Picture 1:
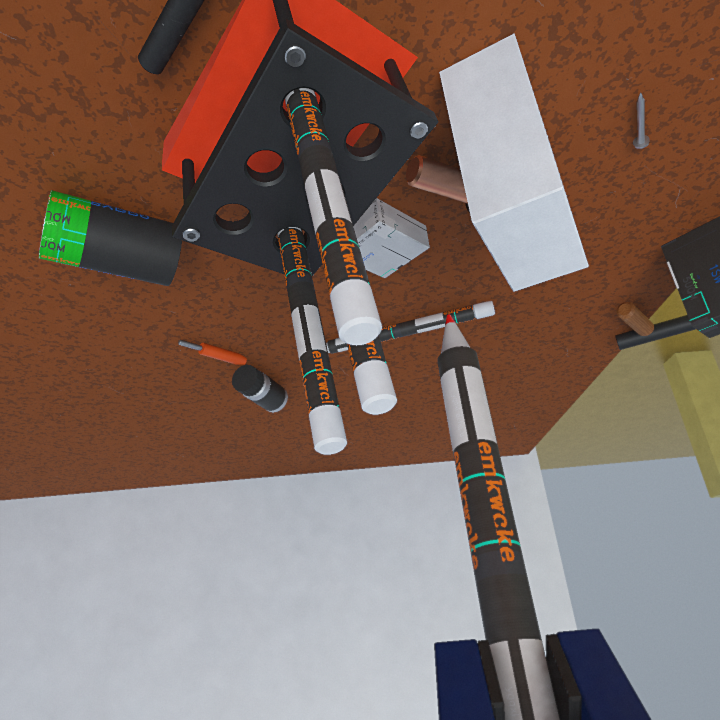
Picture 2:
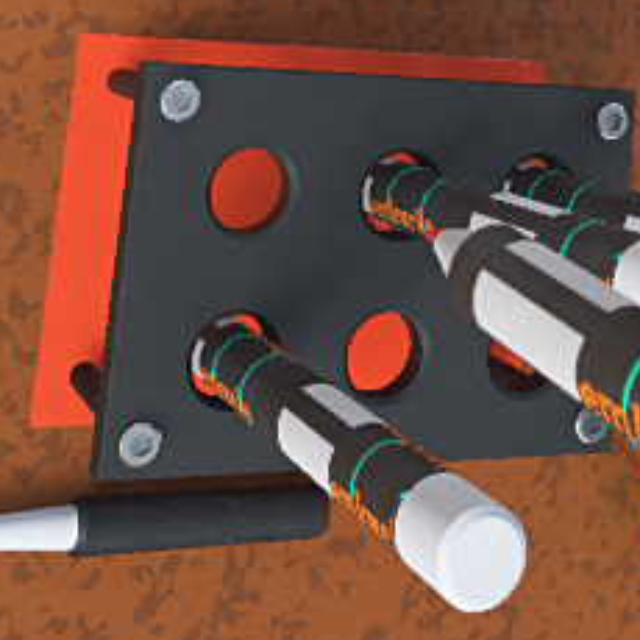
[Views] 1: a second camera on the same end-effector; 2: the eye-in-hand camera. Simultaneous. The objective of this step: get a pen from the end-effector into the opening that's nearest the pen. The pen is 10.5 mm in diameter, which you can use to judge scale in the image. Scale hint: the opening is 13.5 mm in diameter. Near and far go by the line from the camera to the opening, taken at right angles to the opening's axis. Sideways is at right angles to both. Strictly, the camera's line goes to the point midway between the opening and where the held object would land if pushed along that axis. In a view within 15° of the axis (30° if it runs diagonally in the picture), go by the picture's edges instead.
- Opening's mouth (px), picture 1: (364, 142)
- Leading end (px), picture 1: (448, 315)
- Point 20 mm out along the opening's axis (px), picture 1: (376, 177)
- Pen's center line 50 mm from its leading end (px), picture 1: (482, 482)
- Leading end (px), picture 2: (432, 233)
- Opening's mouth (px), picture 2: (253, 191)
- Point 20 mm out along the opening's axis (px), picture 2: (291, 208)
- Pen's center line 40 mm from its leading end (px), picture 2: (613, 355)
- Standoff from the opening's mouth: 82.9 mm
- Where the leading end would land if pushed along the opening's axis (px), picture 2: (234, 156)
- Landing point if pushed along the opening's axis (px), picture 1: (382, 140)

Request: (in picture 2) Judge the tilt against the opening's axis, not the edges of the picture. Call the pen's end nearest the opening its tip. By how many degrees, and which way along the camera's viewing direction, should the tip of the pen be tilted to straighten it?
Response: 6° away from the camera

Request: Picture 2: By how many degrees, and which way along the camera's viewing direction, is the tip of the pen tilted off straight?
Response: 6° toward the camera

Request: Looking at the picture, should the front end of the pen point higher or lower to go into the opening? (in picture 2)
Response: lower

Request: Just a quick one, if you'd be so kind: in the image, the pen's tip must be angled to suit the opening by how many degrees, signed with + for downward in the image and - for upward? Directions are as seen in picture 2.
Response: +6°

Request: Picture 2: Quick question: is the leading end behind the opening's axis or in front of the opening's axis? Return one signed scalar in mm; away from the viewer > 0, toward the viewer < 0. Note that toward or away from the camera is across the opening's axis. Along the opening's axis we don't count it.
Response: -5.3

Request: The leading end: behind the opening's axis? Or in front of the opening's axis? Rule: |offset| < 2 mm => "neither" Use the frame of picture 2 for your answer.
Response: In front
